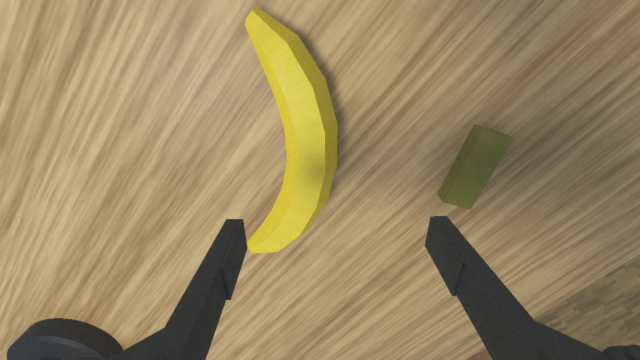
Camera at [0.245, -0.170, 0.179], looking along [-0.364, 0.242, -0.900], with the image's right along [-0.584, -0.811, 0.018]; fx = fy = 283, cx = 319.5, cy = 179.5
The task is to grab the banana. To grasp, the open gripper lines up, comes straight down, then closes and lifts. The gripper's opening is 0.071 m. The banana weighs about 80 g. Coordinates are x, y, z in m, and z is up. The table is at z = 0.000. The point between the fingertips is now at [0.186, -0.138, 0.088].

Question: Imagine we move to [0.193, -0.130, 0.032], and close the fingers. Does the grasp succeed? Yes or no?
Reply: No
